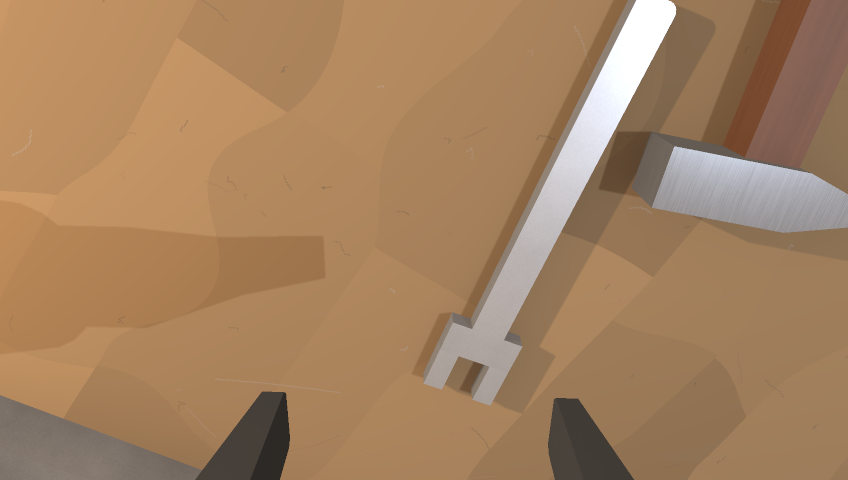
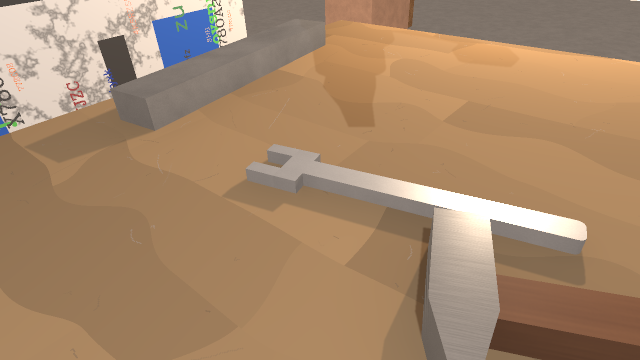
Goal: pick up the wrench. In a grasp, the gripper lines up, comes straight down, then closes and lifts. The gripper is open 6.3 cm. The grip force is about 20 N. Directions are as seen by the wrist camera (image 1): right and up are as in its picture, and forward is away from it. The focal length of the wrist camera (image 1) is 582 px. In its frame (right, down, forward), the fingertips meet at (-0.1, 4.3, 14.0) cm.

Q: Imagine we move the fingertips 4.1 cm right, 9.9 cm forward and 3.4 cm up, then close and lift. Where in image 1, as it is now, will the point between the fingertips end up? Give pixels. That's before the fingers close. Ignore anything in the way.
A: (521, 262)

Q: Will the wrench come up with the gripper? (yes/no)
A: yes
